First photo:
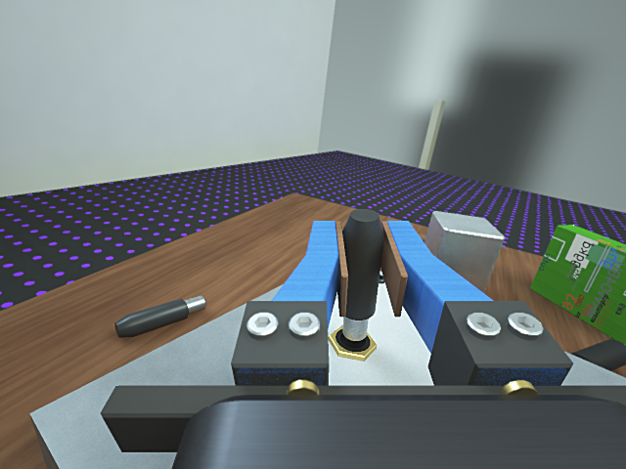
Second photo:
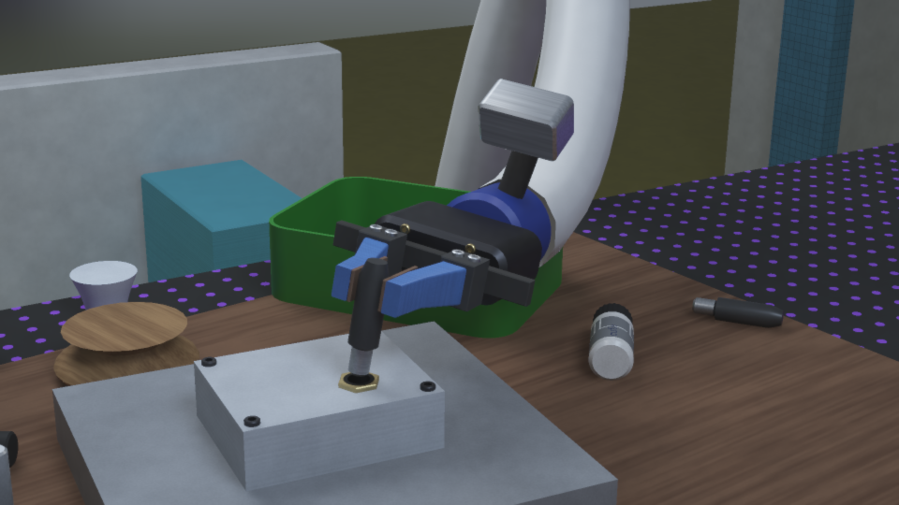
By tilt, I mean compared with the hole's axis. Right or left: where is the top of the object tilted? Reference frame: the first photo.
left

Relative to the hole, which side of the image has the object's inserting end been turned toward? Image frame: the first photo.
Right

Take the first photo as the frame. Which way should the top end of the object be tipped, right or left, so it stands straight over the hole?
It should be tipped right.

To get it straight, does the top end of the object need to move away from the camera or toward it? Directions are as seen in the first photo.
Away

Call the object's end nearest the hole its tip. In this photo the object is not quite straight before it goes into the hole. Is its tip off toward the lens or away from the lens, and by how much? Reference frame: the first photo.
Away from the lens, 9°

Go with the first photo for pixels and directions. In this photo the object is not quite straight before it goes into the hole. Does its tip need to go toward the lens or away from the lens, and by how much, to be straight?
Toward the lens, 9°
